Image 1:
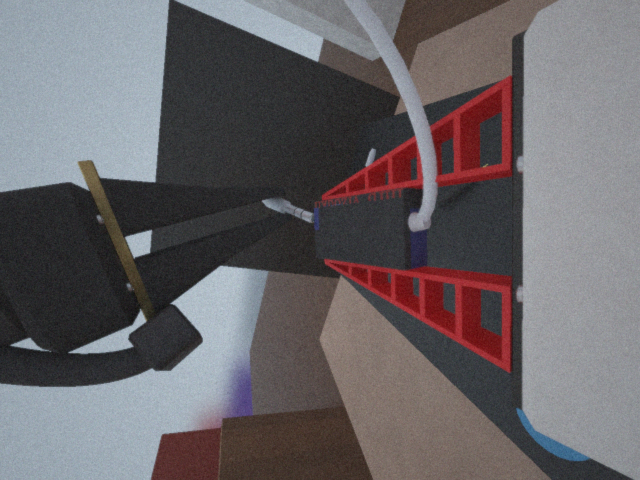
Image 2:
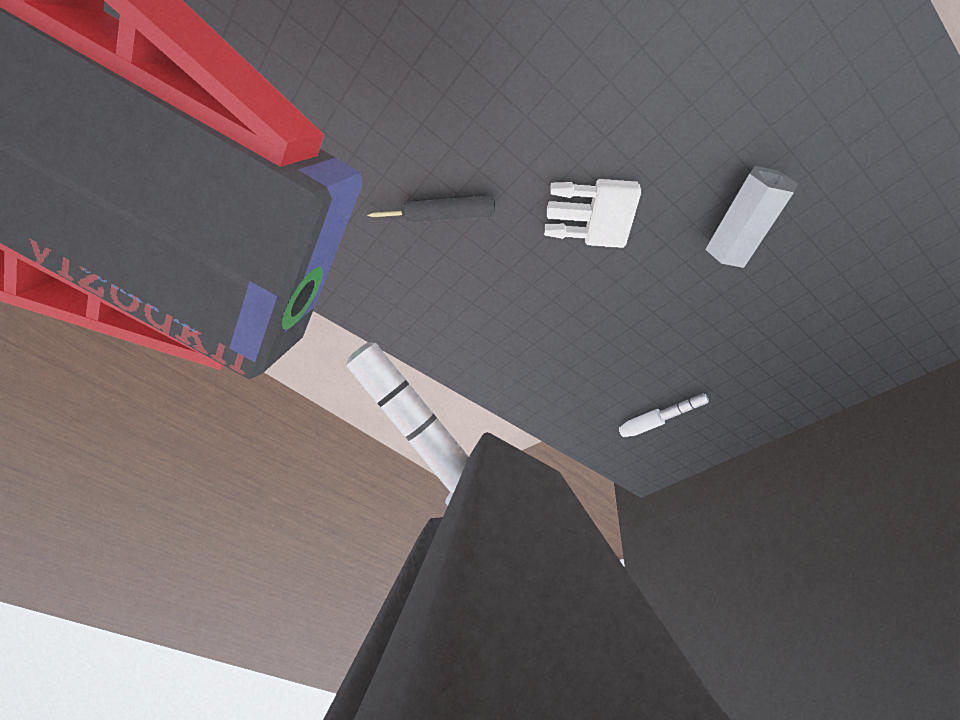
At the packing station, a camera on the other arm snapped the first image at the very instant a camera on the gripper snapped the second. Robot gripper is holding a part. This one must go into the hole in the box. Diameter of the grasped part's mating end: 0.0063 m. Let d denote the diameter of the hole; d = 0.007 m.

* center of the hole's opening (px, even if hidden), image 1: (322, 224)
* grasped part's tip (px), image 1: (313, 218)
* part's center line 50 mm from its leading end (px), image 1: (270, 201)
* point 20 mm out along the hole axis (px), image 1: (305, 225)
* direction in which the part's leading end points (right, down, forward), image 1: [0.70, 0.33, -0.63]
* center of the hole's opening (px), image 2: (302, 298)
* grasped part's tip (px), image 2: (357, 350)
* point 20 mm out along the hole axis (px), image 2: (409, 358)
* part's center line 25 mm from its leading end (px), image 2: (449, 462)
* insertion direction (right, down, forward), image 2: [-0.87, -0.49, -0.07]
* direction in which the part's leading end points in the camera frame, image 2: [-0.62, -0.78, -0.07]
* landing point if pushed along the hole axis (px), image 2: (297, 316)
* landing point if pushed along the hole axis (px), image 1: (323, 218)
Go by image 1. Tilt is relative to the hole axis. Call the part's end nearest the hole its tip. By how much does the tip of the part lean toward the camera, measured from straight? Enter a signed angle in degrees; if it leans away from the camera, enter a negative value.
-11°
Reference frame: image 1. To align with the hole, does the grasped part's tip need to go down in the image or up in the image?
down
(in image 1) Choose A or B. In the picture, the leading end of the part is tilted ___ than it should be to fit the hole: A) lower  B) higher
A
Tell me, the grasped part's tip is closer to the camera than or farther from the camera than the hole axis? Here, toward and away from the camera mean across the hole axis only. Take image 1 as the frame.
farther
